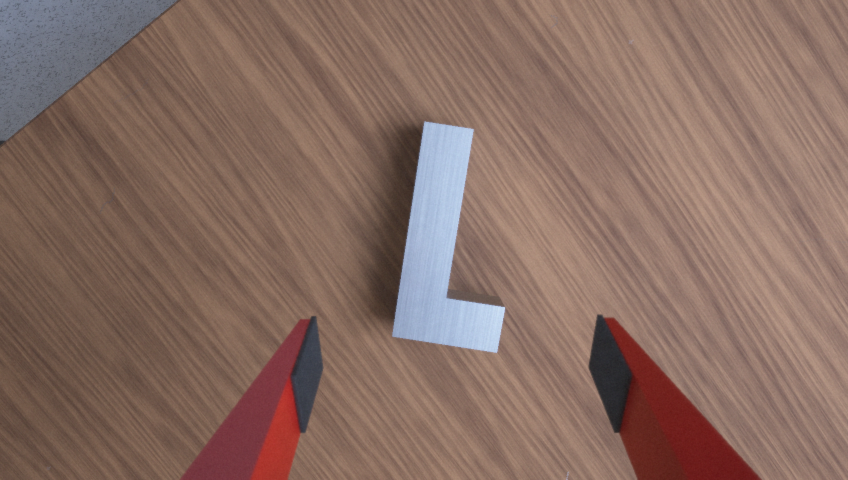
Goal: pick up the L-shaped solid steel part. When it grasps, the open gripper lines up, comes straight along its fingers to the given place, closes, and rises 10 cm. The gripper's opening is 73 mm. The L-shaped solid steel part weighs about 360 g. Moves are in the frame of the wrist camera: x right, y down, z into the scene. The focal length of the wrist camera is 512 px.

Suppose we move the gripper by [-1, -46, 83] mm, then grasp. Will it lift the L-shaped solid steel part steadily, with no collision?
Yes
